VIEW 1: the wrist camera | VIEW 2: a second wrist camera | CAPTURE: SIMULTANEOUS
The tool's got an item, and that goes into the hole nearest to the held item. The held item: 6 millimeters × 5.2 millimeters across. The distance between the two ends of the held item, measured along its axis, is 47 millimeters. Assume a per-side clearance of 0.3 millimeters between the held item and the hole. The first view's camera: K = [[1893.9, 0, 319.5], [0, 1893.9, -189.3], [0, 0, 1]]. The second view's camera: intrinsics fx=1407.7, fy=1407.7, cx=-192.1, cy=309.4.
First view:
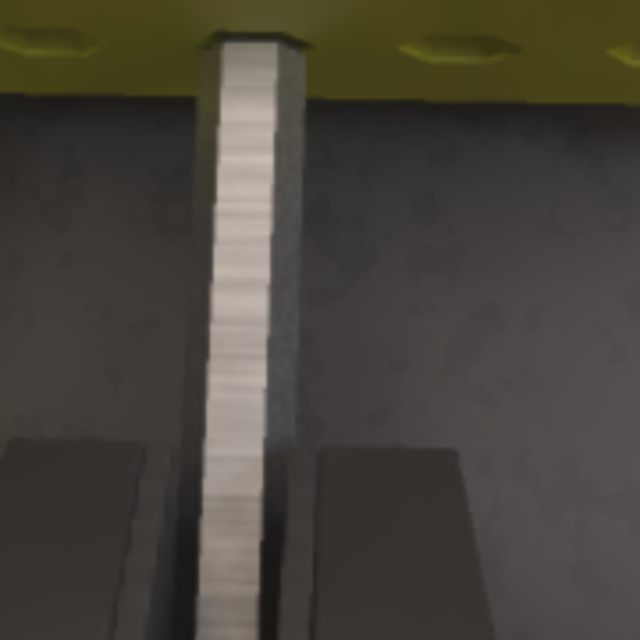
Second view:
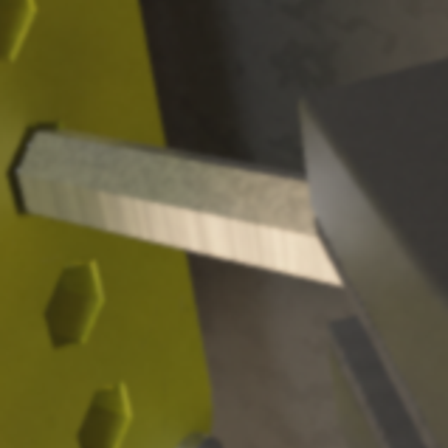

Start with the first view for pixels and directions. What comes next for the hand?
It's lined up and straight, so slide it straight in.
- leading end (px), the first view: (253, 48)
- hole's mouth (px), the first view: (253, 45)
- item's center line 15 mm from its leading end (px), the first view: (242, 321)
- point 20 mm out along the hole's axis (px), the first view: (239, 415)
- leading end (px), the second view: (41, 169)
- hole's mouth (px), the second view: (39, 169)
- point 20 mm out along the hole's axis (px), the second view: (327, 227)
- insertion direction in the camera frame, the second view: [-0.69, -0.23, 0.68]
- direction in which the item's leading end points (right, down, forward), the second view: [-0.69, -0.24, 0.68]
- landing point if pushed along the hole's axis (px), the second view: (39, 169)
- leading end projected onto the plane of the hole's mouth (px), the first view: (253, 45)
